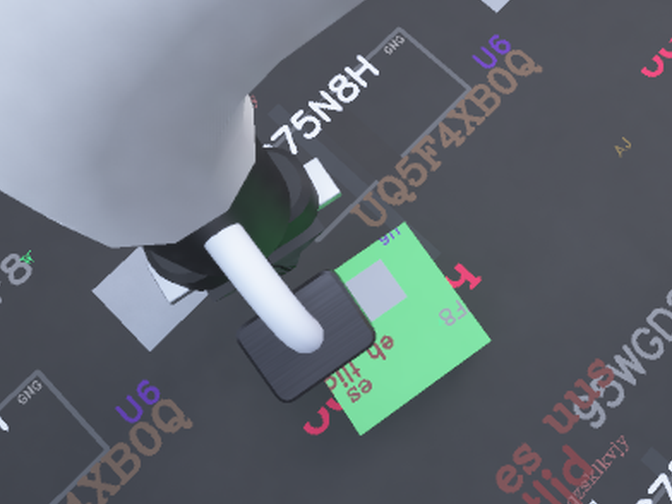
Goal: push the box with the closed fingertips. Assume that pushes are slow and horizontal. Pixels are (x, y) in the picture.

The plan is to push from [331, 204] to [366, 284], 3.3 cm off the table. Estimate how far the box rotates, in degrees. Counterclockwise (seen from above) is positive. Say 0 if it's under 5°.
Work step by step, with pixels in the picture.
In the picture, it goes mostly down.
The center of mass is at [385, 328].
The push's line passes through the center of mass.
Pushing down, through the center of mass, slides it with almost no turn.
Answer: 0
